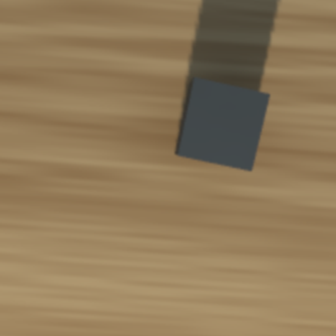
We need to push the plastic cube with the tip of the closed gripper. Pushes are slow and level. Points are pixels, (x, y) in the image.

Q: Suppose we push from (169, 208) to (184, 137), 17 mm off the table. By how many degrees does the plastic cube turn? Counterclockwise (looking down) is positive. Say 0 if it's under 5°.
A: -15
